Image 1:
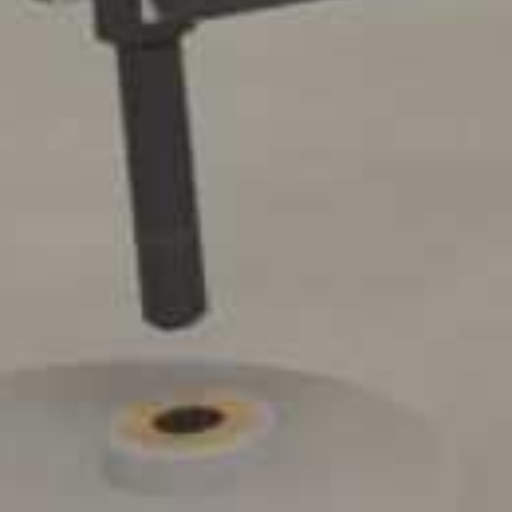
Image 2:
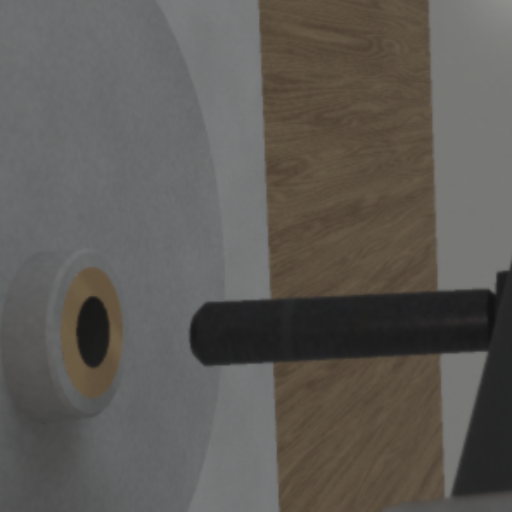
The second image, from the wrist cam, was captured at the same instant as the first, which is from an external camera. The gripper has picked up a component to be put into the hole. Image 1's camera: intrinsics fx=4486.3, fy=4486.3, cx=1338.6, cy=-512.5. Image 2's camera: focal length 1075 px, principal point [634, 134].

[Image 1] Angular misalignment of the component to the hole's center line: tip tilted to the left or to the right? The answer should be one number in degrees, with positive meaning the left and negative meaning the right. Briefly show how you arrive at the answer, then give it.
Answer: Tip at [176, 322]
30 mm back along its center line: [146, 30]
If it were straight, that would be at [159, 32]
The difference has a component of 12.9 px to the left
At about 10.6 px/mm, that's 12.9 / 10.6 = 1.2 mm
Its tail end leans asin(1.2 / 30) = 2° that way, so its tip points to the right
Answer: -2
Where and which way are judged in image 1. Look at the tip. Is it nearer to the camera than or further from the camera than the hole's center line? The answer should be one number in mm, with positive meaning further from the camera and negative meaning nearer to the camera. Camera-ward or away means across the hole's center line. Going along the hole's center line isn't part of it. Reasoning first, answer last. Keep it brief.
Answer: Image 1: tip at [176, 322], hole at [188, 420]
Image 2: tip at [197, 334], hole at [93, 331]
Let g be the gap along the axis, d the offset away from image 1's camera, and s the offset to the right in image 1
s ≈ -0.6 mm
In image 1 it looks 9.6 mm out along the axis: 0.92 g + 0.38 d = 9.6
In image 2 it looks 1.2 mm across the axis (down is positive): 1.0 d - 0.06 s = 1.2
Solving: g = 10.0 mm, d = 1.2 mm
Answer: 1.2
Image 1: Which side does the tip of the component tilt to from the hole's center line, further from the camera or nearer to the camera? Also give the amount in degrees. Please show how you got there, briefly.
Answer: If it were straight, the component would be seen about 69° from end-on
It's seen about 71° from end-on
Its tail end leans 71 - 69 = 2° further from the camera, so its tip points nearer to the camera
Answer: nearer, 2 degrees
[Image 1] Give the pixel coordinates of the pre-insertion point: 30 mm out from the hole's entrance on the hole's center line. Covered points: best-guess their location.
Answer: [171, 132]
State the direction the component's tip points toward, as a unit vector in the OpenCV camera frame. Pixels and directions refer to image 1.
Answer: [0.05, 0.98, 0.17]
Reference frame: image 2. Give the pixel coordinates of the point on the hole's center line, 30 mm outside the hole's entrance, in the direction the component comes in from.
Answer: [396, 304]
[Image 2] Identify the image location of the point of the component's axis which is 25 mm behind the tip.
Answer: [449, 321]
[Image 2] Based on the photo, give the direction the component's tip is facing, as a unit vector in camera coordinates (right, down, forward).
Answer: [-1.00, 0.04, -0.07]
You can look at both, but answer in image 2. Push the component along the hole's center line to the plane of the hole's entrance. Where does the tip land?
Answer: [96, 343]
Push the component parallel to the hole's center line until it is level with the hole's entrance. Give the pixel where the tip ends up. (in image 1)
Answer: [181, 416]
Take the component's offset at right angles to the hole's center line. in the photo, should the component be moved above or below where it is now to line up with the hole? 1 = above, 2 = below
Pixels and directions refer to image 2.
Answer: 1
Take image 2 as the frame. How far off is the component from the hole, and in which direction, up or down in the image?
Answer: 1.2 mm down
